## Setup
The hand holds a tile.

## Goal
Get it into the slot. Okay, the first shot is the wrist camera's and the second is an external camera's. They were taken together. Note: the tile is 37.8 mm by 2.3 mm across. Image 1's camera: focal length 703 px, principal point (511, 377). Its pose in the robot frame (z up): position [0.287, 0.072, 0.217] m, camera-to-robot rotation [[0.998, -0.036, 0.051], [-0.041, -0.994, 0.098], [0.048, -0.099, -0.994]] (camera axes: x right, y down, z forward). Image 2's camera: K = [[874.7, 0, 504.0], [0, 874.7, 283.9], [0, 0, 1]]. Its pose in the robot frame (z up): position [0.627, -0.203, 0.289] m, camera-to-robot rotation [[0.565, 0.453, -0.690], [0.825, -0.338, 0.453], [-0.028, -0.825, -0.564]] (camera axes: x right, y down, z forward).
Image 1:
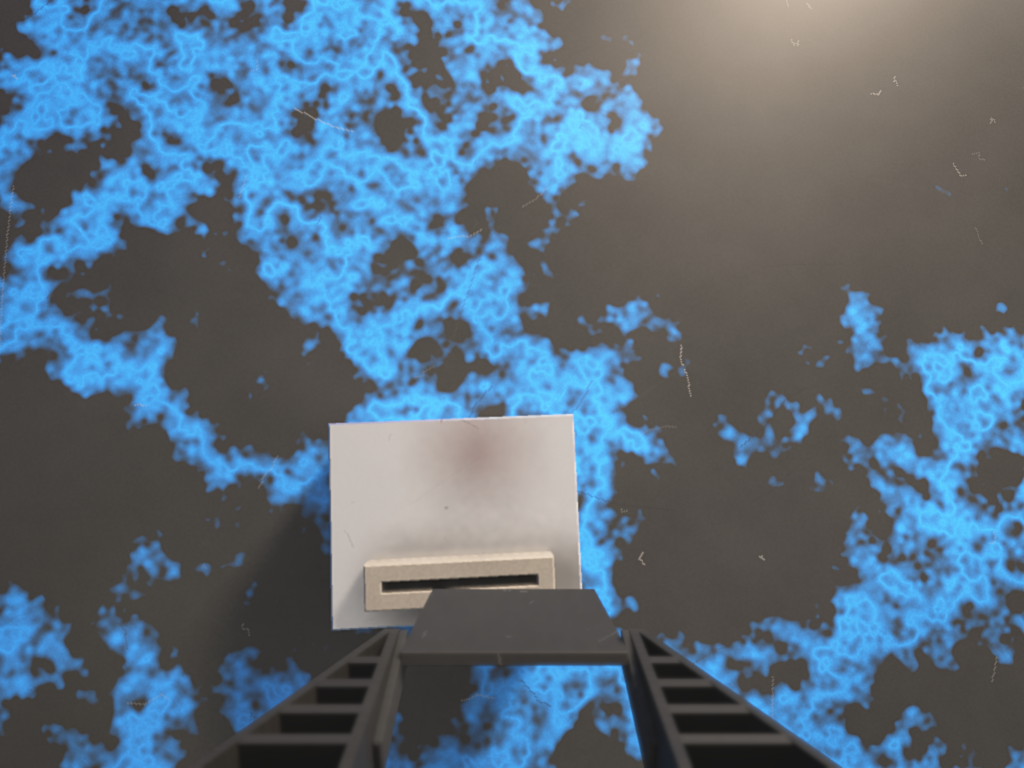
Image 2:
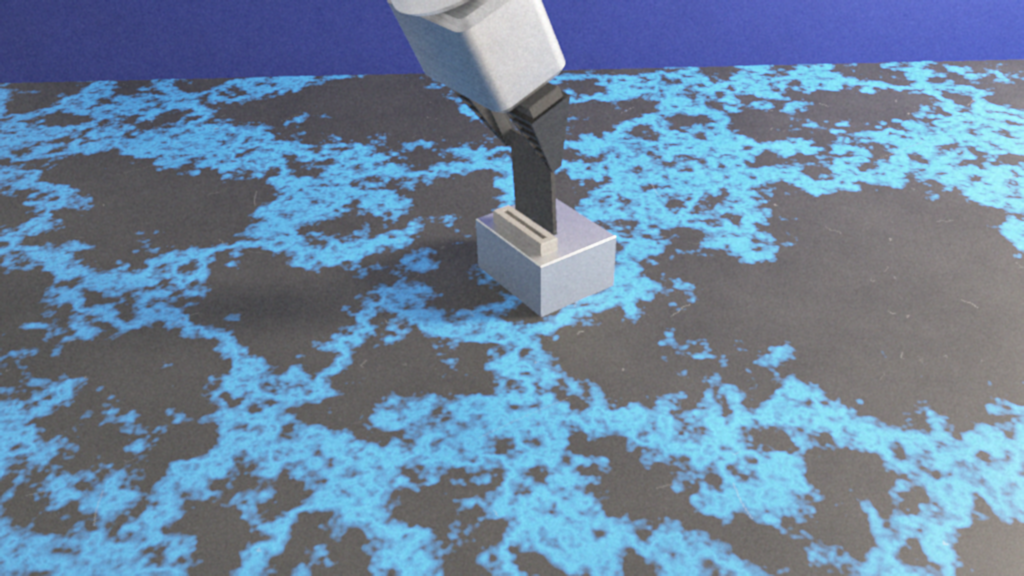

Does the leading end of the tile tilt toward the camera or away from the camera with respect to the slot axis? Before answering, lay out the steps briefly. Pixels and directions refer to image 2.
Leading end at (535, 221)
30 mm back along its center line: (532, 171)
If it were straight, that would be at (535, 172)
The difference has a component of 0.8 px away from the camera
At about 0.88 px/mm, that's 0.8 / 0.88 = 0.9 mm
Its rear end leans asin(0.9 / 30) = 2° that way, so its leading end points toward the camera
=> toward

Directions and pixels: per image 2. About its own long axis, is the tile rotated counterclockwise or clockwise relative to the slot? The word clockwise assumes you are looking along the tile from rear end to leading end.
clockwise

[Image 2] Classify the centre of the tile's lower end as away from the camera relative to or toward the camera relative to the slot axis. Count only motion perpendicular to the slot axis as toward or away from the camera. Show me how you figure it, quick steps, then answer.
Leading end at (535, 221), slot at (524, 223)
Gap along the axis ≈ 7.7 mm
Pushed straight in, it lands at (535, 234)
Its miss has a component of 10.3 px toward the camera
Scale that way ≈ 0.93 px/mm
Offset = 10.3 / 0.93 = 11.1 mm
=> toward

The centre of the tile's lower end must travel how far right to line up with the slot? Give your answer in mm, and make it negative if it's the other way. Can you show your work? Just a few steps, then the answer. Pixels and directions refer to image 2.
Leading end at (535, 221), slot at (524, 223)
Gap along the axis ≈ 7.7 mm
Pushed straight in, it lands at (535, 234)
Its miss has a component of 11.2 px right
Scale that way ≈ 1.81 px/mm
Offset = 11.2 / 1.81 = 6.2 mm
=> -6.2

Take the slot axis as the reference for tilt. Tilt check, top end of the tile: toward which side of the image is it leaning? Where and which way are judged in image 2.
Left

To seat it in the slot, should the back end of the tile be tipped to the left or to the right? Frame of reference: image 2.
right

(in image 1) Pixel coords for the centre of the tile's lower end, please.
(513, 593)

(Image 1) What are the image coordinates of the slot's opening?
(459, 583)

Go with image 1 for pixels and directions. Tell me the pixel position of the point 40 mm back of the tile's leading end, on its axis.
(514, 644)

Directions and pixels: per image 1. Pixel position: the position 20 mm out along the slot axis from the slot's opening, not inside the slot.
(457, 601)

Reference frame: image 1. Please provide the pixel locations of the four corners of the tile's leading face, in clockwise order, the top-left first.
(432, 588), (594, 588), (594, 598), (432, 598)

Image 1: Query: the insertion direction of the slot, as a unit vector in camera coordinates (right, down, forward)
[-0.05, 0.10, 0.99]

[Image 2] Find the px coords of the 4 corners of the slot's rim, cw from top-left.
(503, 211), (506, 209), (546, 237), (542, 238)

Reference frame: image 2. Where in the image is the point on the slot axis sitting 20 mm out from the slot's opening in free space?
(523, 192)

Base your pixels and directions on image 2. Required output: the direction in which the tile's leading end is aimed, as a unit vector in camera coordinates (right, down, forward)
[0.07, 0.84, 0.54]

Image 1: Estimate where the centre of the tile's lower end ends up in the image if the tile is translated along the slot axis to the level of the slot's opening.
(511, 587)

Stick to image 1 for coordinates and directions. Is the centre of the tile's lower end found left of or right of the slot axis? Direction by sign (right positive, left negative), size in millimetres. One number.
12.7

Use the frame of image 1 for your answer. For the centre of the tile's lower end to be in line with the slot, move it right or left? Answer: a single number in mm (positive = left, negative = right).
12.7
